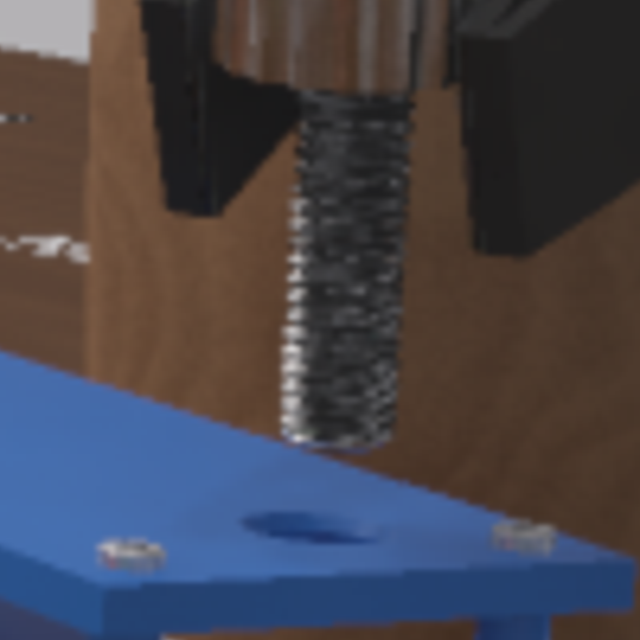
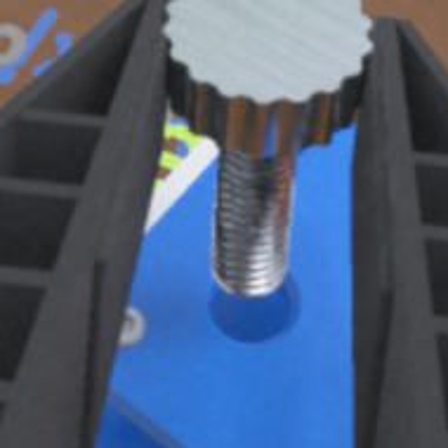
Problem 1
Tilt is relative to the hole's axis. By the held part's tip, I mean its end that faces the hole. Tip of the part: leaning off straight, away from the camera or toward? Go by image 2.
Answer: Toward

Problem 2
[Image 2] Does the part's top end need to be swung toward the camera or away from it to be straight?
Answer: The top end needs to be swung toward the camera.

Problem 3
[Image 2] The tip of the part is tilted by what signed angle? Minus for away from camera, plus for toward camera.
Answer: +8°

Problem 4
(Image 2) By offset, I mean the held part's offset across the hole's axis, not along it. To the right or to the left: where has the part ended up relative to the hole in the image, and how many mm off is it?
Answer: To the left, 0.6 mm
